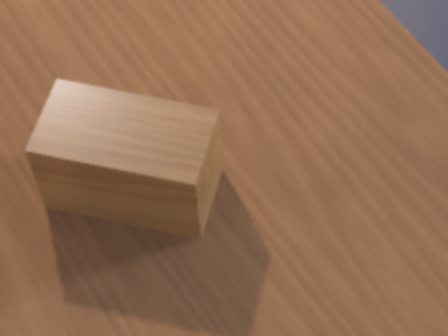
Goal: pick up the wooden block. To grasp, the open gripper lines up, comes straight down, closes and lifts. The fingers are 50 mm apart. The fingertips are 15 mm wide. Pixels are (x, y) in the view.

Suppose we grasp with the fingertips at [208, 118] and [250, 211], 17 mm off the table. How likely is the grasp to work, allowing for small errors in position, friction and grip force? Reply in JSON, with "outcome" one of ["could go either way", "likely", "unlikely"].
{"outcome": "unlikely"}
